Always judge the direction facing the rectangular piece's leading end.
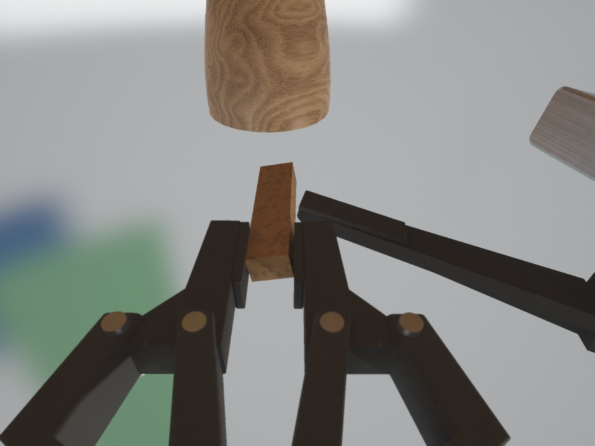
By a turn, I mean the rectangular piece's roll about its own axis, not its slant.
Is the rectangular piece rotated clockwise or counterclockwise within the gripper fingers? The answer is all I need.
clockwise
